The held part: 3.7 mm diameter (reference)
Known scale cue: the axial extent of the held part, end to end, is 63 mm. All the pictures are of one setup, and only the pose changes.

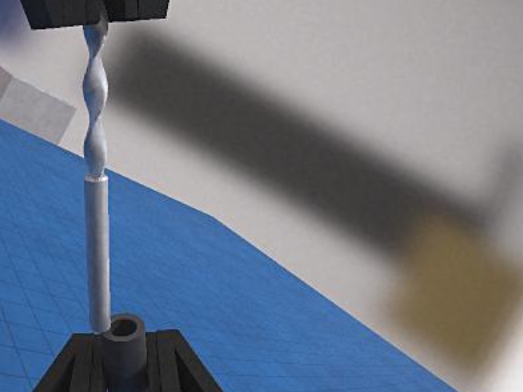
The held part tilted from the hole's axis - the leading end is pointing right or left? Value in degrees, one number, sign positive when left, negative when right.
+4

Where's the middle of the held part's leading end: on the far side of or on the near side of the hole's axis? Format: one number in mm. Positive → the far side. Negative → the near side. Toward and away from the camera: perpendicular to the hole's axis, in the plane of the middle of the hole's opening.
-0.7
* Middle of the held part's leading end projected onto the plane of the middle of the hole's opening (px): (100, 331)
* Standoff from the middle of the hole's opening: 0.8 mm

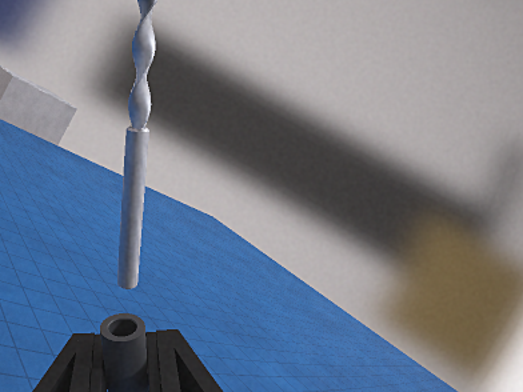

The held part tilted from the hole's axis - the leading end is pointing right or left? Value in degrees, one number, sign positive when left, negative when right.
+7

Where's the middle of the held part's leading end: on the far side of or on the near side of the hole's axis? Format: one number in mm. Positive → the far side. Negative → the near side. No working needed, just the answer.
+3.7
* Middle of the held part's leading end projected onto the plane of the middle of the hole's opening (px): (129, 314)
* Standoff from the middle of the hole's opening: 6.6 mm

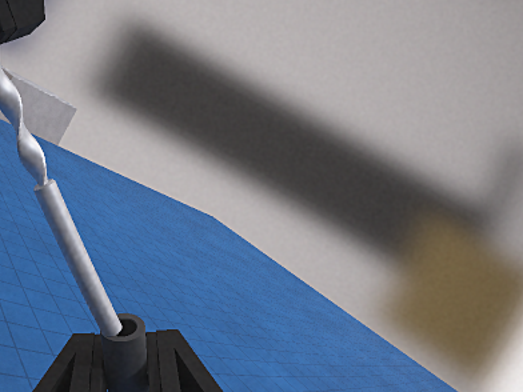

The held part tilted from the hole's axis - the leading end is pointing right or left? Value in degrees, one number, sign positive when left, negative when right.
-18

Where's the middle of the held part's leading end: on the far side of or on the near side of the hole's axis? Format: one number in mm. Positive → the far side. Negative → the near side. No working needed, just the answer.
-3.1
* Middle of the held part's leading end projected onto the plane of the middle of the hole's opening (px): (113, 338)
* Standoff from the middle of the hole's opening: 1.6 mm

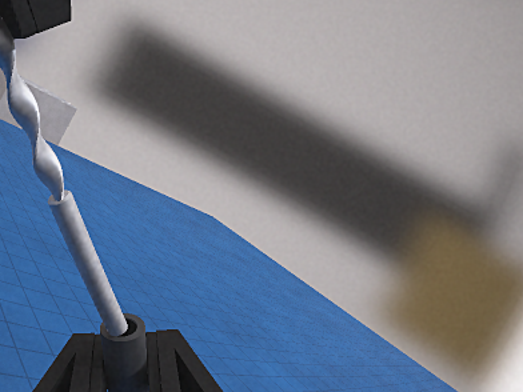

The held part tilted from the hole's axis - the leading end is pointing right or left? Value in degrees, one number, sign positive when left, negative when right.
-14

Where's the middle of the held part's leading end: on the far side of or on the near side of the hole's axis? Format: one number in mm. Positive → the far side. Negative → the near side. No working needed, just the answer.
-1.7
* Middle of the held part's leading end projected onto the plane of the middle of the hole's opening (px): (118, 333)
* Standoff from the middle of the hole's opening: 0.9 mm

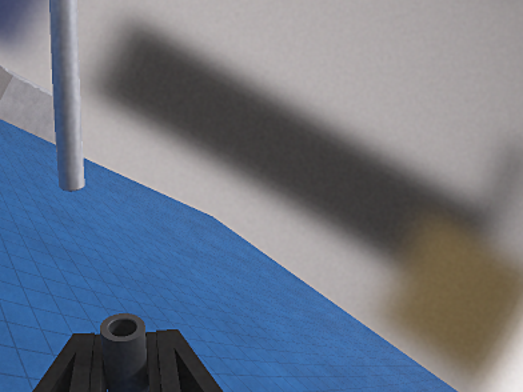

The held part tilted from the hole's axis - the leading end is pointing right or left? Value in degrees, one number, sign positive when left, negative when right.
+2

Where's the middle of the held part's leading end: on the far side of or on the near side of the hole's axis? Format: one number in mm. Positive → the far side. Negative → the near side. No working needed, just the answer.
-4.1
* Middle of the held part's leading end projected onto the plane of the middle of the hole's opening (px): (91, 344)
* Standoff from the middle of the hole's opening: 29.0 mm

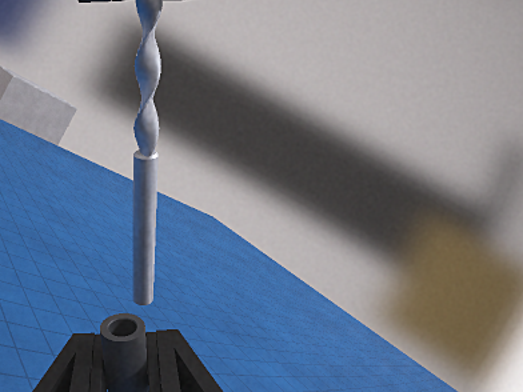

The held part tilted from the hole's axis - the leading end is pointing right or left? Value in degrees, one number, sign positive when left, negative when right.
+3

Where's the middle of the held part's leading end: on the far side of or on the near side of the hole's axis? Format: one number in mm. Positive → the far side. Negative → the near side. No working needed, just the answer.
+2.0
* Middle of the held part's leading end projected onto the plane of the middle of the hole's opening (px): (143, 318)
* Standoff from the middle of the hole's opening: 4.3 mm

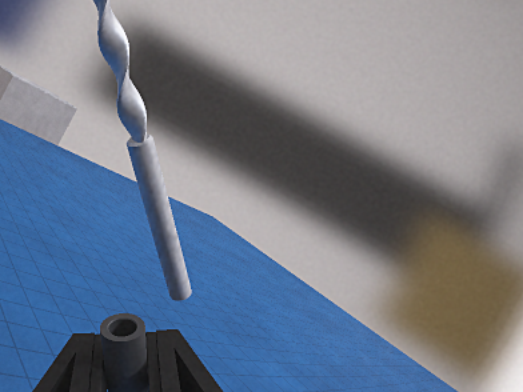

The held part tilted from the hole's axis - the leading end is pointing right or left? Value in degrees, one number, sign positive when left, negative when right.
-12

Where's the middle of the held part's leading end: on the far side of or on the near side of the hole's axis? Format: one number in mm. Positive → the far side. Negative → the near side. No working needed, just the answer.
-2.5
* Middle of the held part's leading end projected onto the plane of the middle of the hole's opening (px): (181, 333)
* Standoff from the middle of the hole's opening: 8.4 mm

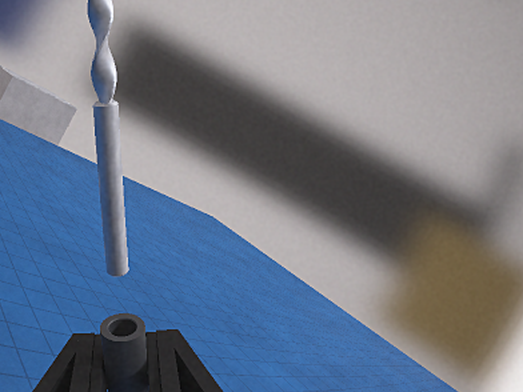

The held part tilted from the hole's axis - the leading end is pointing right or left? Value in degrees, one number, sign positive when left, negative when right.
0

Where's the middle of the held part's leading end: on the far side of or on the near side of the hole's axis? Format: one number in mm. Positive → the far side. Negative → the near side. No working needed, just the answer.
0.0
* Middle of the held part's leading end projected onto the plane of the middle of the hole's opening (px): (122, 326)
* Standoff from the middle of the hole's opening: 11.8 mm
